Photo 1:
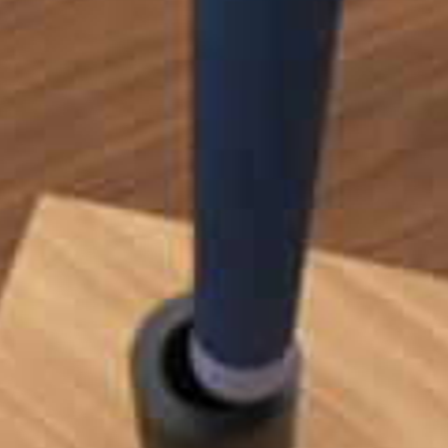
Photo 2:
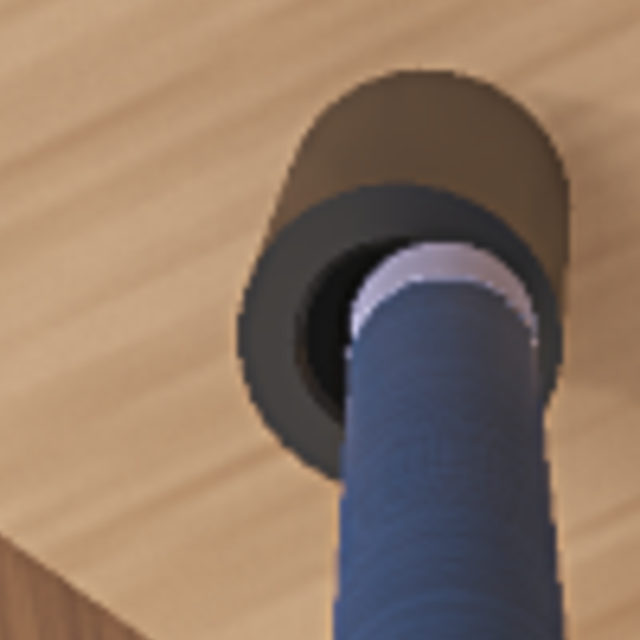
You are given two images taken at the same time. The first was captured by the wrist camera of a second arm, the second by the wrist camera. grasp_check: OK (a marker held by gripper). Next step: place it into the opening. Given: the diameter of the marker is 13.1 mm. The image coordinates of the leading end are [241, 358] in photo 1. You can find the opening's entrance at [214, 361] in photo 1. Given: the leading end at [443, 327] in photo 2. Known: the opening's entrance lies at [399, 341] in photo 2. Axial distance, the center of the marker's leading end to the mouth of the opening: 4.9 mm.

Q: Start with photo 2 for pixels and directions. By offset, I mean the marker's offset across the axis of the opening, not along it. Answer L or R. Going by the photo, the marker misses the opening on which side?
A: R
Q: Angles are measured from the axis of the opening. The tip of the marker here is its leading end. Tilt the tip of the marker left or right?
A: Right
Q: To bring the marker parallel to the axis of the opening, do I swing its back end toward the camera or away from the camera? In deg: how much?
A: 1 degree away
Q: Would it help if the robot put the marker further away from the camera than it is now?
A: Yes
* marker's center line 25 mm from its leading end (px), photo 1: [247, 269]
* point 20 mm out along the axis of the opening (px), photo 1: [212, 287]
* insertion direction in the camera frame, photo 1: [0.01, 0.45, 0.89]
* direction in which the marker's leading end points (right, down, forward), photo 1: [-0.02, 0.41, 0.91]
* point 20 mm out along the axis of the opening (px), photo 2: [382, 423]
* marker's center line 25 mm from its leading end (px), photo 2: [445, 431]
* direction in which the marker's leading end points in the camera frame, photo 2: [-0.06, -0.29, 0.96]
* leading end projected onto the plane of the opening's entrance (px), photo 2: [446, 308]
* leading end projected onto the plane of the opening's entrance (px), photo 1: [241, 375]
